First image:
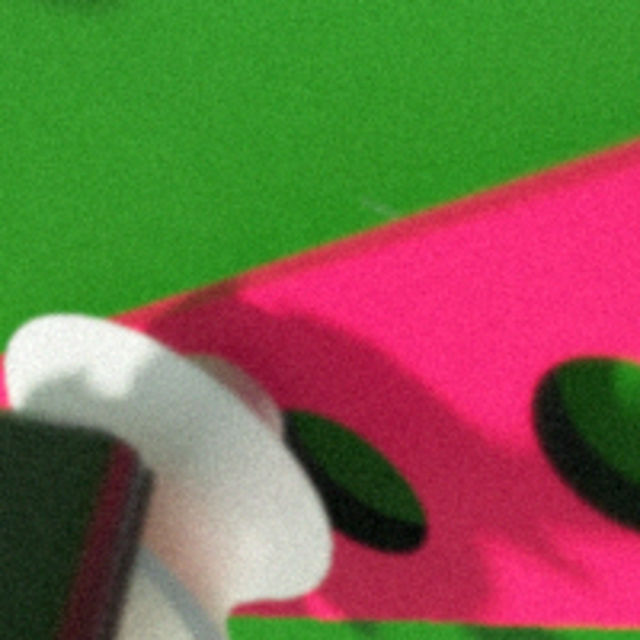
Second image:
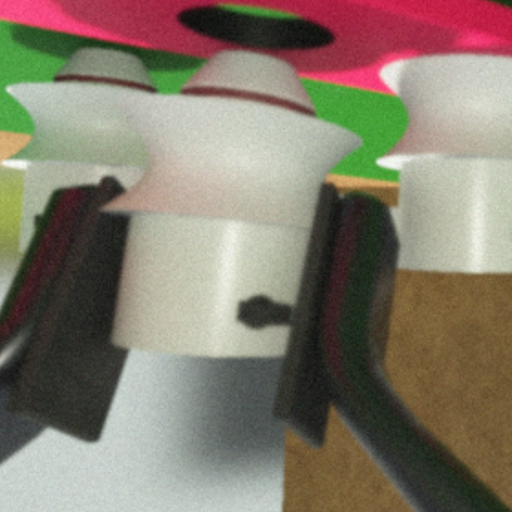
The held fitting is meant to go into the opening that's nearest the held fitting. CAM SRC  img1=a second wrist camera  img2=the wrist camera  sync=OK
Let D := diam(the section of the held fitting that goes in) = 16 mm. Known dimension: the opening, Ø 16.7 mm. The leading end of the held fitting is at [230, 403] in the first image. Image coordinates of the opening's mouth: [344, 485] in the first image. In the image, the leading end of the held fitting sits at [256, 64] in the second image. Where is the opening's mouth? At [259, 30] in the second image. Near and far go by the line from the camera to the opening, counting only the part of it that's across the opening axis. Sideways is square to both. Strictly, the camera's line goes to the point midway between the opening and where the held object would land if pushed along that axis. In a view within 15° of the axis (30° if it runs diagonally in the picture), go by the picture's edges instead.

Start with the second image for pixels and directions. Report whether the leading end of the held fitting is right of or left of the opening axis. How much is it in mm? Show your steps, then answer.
Tip at [256, 64], opening at [259, 30]
Gap along the axis ≈ 1.3 mm
Pushed straight in, it lands at [256, 53]
Its miss has a component of 1.4 px left
Scale that way ≈ 9.02 px/mm
Offset = 1.4 / 9.02 = 0.2 mm
So: Left, 0.2 mm
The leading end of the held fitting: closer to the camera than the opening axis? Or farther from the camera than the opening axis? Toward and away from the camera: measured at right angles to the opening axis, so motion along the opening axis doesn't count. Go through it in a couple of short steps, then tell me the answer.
The second image: tip at [256, 64], opening at [259, 30]
The first image: tip at [230, 403], opening at [344, 485]
Let g be the gap along the axis, d the offset away from the second image's camera, and s the offset to the right in the second image
s ≈ -0.2 mm
In the second image it looks 4.3 mm out along the axis: 0.96 g + 0.27 d = 4.3
In the first image it looks -11.2 mm across the axis (right is positive): -1.0 d - 0.05 s = -11.2
Solving: g = 1.3 mm, d = 11.2 mm
So: Farther
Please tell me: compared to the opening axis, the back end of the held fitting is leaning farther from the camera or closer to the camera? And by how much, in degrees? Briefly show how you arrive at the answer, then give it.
If it were straight, the held fitting would be seen about 77° from end-on
It's seen about 75° from end-on
Its back end leans 77 - 75 = 2° closer to the camera, so its tip points farther from the camera
So: Closer, 2°
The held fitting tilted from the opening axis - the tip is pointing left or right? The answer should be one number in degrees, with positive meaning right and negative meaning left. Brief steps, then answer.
Tip at [256, 64]
30 mm back along its center line: [222, 300]
If it were straight, that would be at [244, 300]
The difference has a component of 21.1 px left
At about 8.8 px/mm, that's 21.1 / 8.8 = 2.4 mm
Its back end leans asin(2.4 / 30) = 5° that way, so its tip points right
So: 5
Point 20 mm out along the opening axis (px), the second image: [250, 207]
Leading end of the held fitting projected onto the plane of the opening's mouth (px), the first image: [240, 392]
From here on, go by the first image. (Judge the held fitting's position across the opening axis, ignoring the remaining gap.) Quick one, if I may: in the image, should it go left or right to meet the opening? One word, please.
right
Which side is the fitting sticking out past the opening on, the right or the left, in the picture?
left
